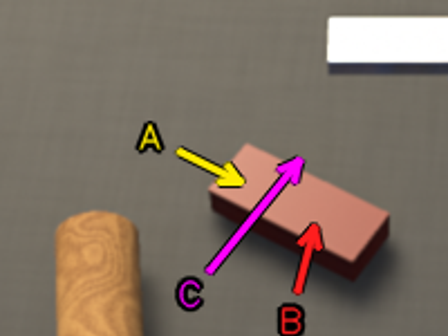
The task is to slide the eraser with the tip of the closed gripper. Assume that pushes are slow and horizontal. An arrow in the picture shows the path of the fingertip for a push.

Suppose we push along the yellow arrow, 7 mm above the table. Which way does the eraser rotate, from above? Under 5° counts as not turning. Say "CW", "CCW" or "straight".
straight

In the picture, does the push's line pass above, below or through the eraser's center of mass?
Through it

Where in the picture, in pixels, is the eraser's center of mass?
(299, 212)

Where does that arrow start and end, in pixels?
From (179, 151) to (239, 181)
